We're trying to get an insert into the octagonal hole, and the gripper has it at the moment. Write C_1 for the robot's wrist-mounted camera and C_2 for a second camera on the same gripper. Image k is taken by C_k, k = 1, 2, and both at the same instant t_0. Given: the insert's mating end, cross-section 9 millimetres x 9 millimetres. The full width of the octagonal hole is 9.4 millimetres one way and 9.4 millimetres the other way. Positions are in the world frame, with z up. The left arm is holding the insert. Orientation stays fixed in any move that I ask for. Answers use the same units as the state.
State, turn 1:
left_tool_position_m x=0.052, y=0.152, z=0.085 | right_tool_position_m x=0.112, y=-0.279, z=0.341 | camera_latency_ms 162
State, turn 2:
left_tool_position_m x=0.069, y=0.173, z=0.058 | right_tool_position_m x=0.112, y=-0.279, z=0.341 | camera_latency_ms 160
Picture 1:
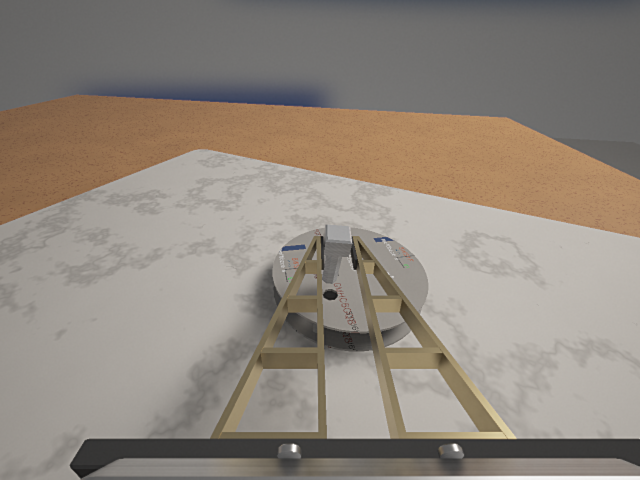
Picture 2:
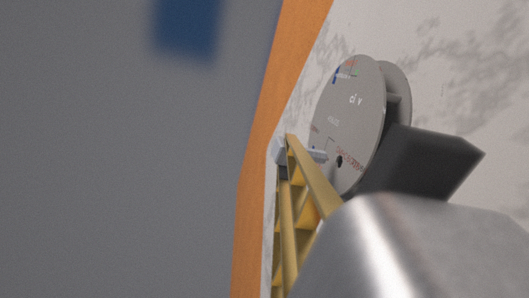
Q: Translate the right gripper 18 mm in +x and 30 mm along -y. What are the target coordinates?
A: x=0.130, y=-0.309, z=0.341

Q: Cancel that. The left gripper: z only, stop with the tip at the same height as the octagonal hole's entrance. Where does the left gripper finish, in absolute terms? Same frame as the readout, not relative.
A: x=0.069, y=0.173, z=0.048

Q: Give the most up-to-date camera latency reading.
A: 160 ms
